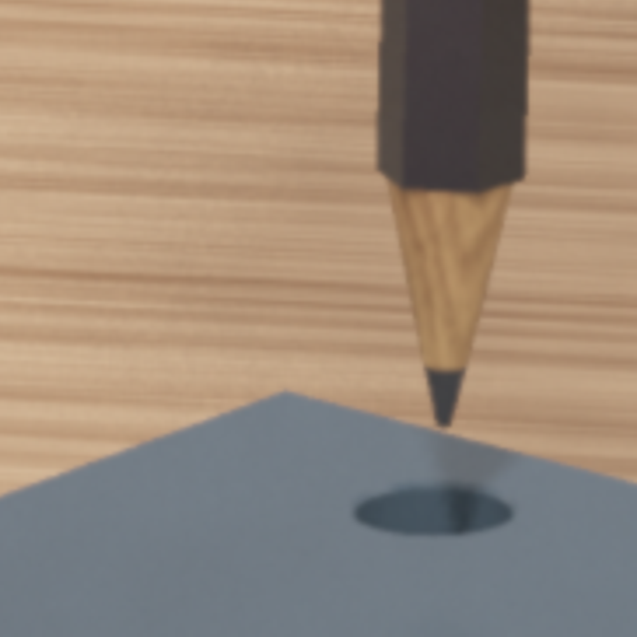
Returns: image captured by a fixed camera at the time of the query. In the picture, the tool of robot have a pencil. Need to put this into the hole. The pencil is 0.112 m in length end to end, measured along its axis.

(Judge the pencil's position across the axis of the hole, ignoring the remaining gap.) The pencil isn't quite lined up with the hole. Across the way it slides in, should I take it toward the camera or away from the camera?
away
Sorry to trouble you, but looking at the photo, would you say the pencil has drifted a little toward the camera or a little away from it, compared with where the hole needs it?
toward
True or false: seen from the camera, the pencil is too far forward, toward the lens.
True
